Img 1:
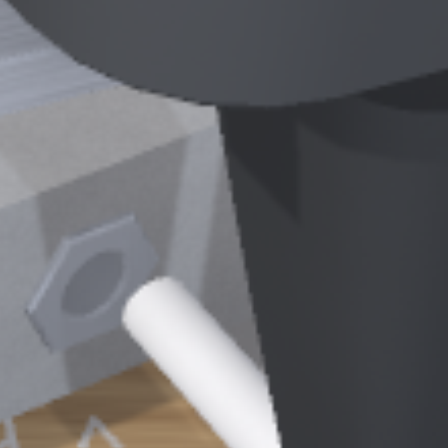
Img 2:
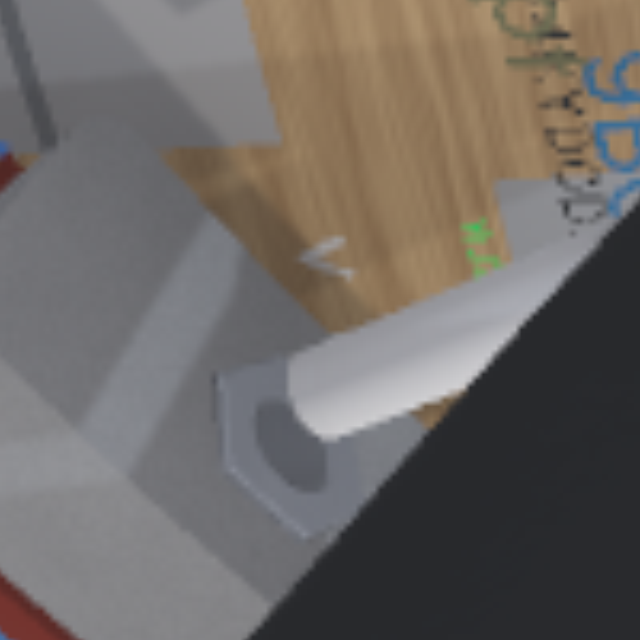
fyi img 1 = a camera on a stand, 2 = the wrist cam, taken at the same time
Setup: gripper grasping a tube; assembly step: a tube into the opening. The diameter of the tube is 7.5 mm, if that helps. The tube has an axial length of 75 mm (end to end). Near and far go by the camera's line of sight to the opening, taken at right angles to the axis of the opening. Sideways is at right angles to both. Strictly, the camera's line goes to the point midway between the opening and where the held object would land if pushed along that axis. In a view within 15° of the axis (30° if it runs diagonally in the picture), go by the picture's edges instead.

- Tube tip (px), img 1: (154, 306)
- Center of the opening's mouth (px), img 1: (95, 286)
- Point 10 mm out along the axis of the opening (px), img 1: (156, 339)
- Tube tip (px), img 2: (317, 395)
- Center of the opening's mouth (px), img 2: (295, 442)
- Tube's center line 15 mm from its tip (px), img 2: (463, 336)
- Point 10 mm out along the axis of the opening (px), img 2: (374, 396)
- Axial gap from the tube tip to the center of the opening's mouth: 6.1 mm
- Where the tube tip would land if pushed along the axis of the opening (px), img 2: (270, 423)
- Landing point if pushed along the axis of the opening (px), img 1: (117, 274)
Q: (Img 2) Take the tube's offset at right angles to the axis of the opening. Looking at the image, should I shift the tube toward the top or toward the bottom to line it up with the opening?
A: Shift it toward the bottom of the image.
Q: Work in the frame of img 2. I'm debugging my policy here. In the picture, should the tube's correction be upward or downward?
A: Downward
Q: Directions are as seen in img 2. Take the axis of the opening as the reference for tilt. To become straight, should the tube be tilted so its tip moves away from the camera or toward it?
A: It should be tilted so its tip moves away from the camera.
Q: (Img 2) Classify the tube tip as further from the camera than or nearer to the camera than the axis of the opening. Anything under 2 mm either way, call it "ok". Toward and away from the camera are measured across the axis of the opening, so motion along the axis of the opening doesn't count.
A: ok
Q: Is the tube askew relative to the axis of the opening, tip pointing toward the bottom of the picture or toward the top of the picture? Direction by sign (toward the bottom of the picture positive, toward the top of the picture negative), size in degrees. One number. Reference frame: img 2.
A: -8
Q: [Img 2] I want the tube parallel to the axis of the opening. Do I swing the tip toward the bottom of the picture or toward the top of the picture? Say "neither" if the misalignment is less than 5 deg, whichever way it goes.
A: Down
